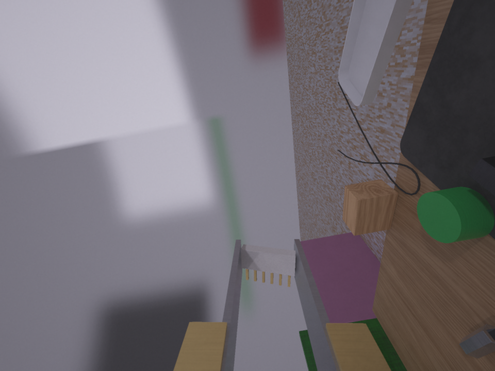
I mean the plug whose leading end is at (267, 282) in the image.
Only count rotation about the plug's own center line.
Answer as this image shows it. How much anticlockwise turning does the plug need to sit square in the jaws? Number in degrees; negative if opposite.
12
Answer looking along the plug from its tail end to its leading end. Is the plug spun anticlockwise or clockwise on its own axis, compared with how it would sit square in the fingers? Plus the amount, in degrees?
Clockwise, 12°
